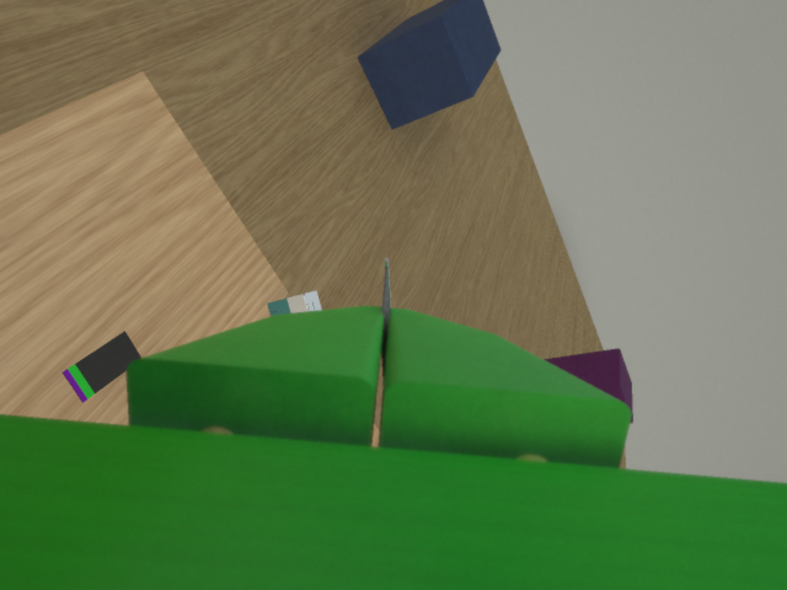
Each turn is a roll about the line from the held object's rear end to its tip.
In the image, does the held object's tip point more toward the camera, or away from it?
Away

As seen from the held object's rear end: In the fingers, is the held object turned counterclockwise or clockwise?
Counterclockwise

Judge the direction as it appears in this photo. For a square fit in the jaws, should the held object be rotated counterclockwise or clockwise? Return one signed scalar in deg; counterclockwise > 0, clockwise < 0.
-8.2
